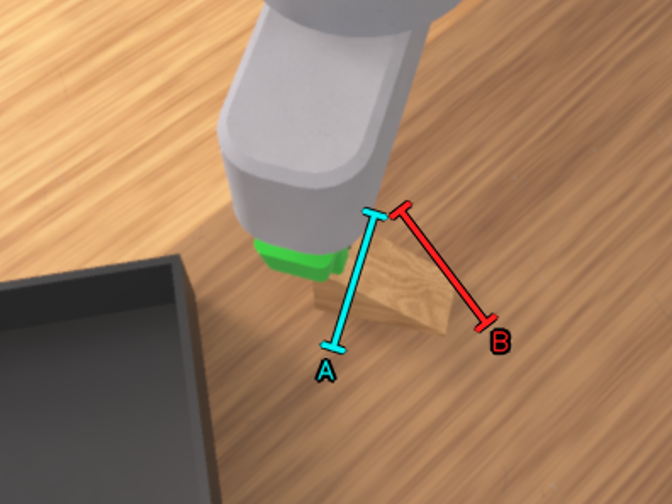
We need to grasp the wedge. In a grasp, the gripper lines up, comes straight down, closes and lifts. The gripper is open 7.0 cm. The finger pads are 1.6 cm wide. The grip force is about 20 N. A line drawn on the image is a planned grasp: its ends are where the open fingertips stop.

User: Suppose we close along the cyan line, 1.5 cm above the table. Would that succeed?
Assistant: Yes.
